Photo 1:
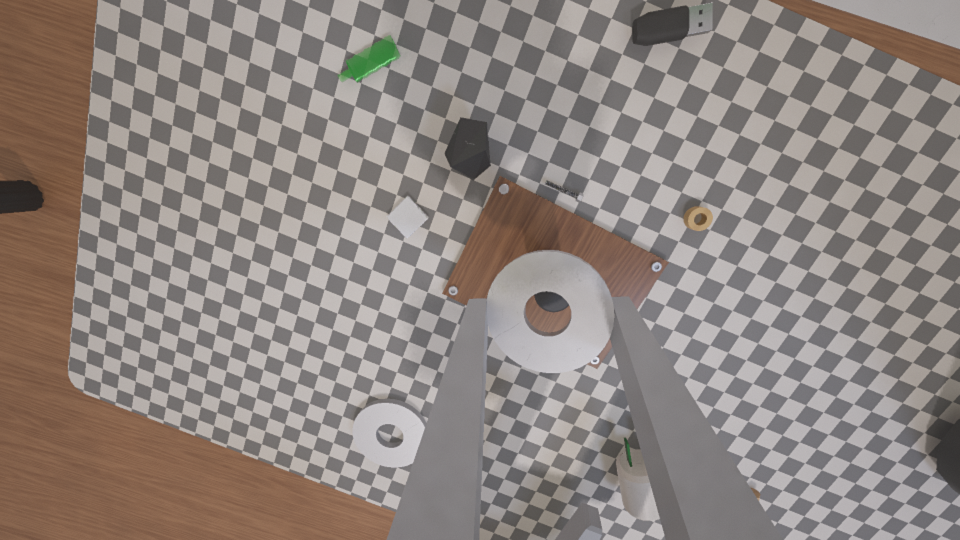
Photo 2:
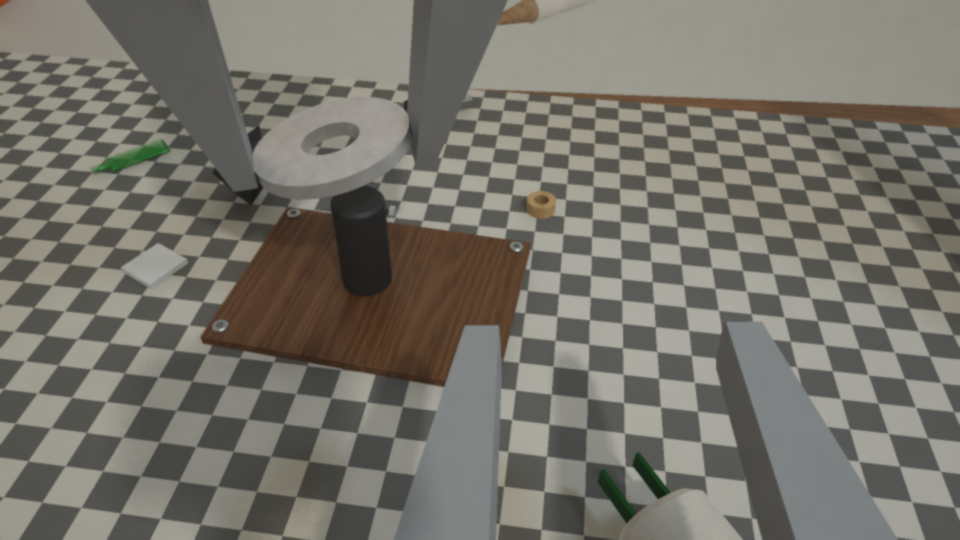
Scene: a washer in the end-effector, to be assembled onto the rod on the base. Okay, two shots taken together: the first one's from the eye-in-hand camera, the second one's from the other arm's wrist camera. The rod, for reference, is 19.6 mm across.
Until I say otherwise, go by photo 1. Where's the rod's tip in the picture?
(554, 294)
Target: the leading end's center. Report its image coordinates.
(548, 310)
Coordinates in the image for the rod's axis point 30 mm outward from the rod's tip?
(563, 318)
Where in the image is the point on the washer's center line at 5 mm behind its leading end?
(547, 313)
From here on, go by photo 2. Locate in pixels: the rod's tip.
(357, 199)
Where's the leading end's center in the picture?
(335, 151)
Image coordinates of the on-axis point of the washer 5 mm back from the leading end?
(330, 139)
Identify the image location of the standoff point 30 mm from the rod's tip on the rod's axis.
(347, 126)
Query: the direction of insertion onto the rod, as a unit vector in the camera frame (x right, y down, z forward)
[-0.01, 0.73, 0.68]
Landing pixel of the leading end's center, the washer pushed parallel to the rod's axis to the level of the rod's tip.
(342, 201)
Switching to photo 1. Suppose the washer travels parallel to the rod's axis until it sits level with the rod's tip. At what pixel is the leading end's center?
(543, 294)
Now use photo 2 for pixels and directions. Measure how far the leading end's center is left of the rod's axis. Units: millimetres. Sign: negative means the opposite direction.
5.2
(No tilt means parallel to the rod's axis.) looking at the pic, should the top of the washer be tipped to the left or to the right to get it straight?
right
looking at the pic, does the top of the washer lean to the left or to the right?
left
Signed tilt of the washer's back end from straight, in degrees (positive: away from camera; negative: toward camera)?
+3.6°
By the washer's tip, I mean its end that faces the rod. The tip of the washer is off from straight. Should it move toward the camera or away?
away
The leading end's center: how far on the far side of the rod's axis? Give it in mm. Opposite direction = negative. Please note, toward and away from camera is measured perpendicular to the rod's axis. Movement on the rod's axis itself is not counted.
-0.3
